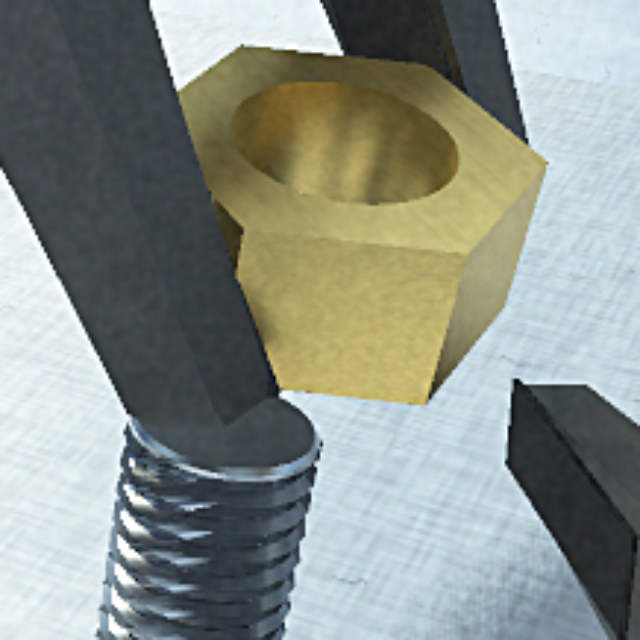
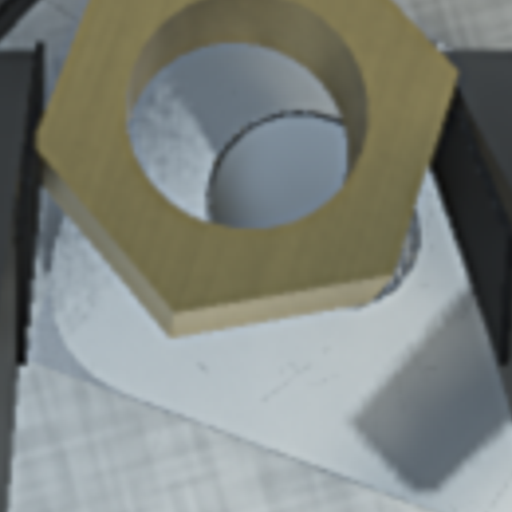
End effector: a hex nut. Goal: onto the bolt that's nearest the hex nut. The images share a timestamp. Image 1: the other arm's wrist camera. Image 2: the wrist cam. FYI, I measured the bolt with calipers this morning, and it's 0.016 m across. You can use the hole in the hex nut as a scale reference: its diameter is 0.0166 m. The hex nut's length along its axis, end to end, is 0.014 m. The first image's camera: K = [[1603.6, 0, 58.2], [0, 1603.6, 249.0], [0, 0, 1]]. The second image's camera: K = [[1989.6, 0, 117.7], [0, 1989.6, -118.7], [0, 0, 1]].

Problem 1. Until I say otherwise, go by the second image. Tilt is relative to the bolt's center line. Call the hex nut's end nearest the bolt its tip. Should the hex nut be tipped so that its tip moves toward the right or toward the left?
Its tip should move toward the right.

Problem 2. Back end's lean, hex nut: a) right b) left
a

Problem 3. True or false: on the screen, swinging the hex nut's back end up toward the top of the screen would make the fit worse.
True

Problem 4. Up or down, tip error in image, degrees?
Down 8°

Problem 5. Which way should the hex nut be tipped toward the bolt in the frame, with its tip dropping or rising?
rising

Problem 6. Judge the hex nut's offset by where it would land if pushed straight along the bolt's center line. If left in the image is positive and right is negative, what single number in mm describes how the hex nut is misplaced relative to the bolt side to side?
+3.5 mm

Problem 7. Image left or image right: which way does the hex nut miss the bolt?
Image left

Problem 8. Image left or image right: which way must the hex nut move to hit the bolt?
Image right

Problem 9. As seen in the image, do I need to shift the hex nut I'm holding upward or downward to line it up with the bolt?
downward
